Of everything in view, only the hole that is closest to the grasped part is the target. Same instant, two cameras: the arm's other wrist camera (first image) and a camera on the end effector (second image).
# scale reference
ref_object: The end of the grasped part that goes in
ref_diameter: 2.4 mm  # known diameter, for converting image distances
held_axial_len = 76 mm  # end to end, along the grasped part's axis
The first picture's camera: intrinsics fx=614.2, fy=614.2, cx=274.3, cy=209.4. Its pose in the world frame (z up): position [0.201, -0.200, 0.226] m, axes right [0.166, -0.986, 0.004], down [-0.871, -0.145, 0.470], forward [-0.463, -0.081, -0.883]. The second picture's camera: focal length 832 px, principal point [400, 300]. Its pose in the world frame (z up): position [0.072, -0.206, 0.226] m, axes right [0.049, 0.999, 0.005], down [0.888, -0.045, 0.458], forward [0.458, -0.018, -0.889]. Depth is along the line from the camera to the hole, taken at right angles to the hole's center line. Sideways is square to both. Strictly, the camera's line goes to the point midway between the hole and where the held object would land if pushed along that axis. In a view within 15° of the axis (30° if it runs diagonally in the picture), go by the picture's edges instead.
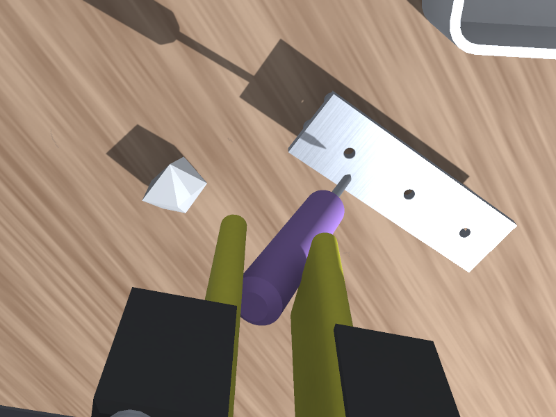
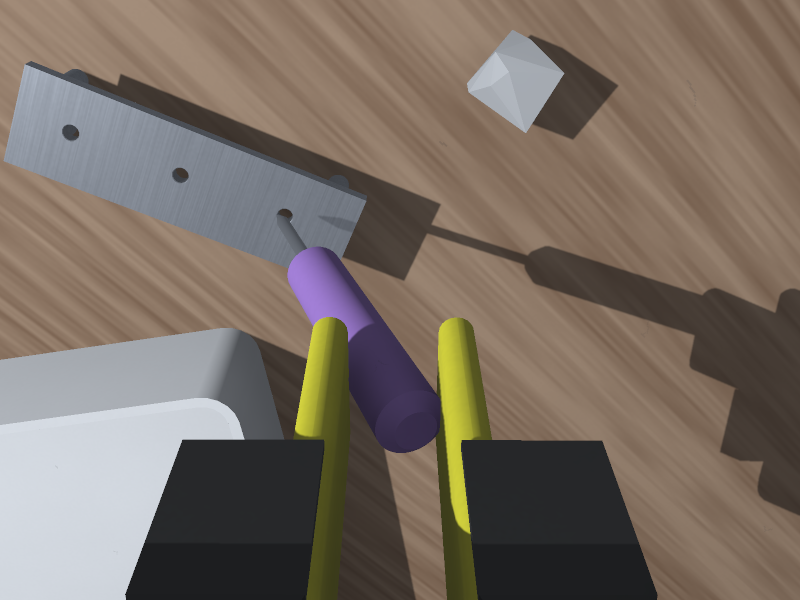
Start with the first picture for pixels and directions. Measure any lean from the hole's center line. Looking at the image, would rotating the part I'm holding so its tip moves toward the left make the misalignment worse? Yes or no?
No

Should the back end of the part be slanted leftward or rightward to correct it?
It should be slanted rightward.

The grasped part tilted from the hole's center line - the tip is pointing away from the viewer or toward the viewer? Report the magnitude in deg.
away, 12°

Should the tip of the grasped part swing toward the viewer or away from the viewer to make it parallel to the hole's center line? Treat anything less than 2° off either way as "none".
toward

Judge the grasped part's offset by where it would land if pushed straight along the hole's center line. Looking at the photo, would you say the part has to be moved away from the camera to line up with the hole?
No

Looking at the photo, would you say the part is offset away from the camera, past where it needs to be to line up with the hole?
Yes

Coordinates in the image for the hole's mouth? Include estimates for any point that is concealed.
[349, 153]

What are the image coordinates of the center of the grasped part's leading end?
[350, 174]

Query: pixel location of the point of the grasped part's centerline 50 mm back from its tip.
[296, 246]

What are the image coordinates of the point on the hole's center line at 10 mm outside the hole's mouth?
[353, 167]

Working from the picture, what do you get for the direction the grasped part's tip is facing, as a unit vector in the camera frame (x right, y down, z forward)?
[0.33, -0.35, 0.87]

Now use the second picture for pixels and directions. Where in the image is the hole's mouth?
[284, 216]

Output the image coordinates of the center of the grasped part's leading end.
[278, 215]

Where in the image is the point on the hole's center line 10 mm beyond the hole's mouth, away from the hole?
[279, 234]

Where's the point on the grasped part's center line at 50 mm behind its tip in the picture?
[354, 333]

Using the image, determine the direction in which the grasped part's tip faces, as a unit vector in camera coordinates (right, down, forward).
[-0.35, -0.45, 0.82]

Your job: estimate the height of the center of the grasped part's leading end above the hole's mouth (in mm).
7.9 mm

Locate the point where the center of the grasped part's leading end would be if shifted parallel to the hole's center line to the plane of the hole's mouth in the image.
[283, 201]

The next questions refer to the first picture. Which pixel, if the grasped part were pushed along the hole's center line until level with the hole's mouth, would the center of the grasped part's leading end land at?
[347, 163]
